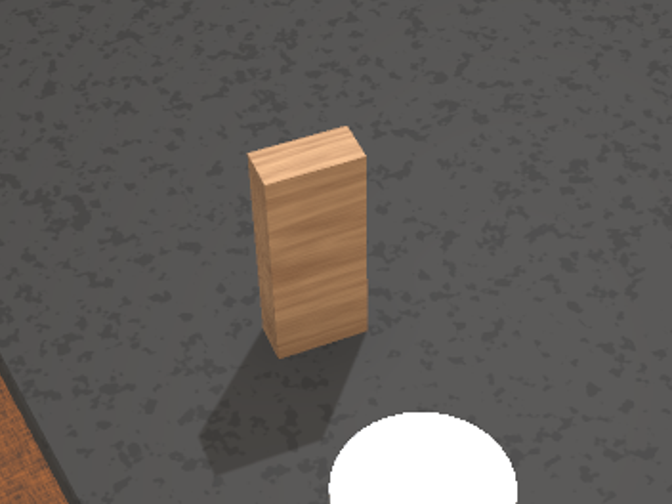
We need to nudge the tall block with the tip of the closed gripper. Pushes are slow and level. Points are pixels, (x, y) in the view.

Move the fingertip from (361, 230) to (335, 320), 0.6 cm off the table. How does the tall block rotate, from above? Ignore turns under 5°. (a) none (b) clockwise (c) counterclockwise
b

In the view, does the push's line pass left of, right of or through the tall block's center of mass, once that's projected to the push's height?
Right of it

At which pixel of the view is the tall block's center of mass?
(311, 247)

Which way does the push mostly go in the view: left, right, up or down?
down
